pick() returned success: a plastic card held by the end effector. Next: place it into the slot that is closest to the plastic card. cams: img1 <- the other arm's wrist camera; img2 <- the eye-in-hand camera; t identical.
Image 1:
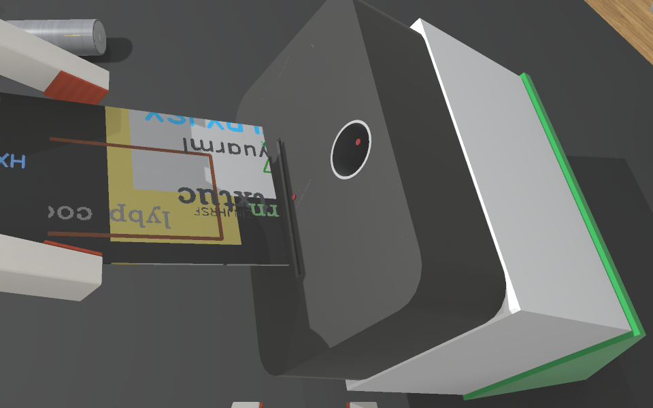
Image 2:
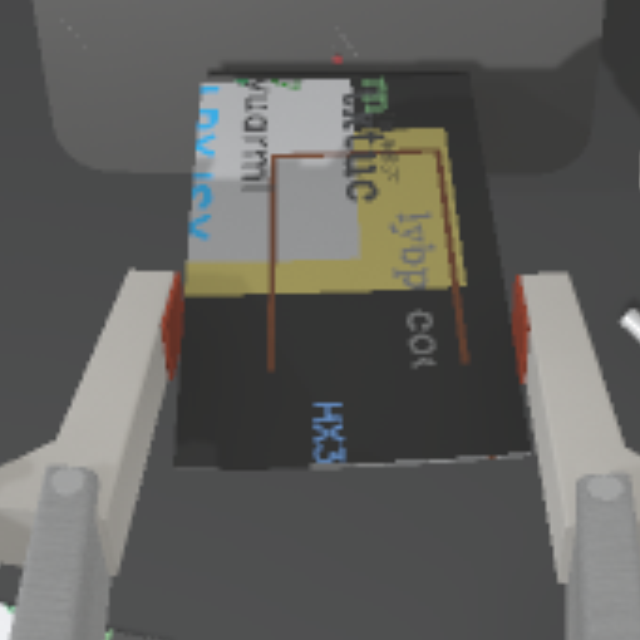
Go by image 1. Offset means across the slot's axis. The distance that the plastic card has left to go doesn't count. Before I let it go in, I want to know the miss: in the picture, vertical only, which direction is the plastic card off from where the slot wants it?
Up
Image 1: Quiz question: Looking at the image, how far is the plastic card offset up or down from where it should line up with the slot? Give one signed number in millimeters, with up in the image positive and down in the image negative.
+2 mm
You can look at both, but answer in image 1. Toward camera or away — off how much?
3 mm toward the camera.
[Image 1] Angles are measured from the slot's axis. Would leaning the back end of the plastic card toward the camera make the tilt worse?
No
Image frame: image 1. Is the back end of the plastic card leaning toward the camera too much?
No
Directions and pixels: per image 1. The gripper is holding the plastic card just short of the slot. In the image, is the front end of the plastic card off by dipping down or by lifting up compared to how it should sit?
up
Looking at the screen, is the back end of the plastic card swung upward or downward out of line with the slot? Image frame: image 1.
downward
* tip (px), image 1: (274, 192)
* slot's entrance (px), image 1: (287, 203)
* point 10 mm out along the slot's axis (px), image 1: (263, 196)
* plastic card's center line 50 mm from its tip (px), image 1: (118, 180)
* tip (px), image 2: (335, 79)
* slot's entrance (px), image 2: (338, 75)
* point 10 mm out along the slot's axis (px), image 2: (336, 101)
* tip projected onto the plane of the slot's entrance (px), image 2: (337, 59)
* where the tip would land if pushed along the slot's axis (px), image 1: (294, 197)
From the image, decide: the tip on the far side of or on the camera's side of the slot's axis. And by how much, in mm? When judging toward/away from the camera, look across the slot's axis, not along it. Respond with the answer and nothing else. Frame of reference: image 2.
camera's side, 4 mm
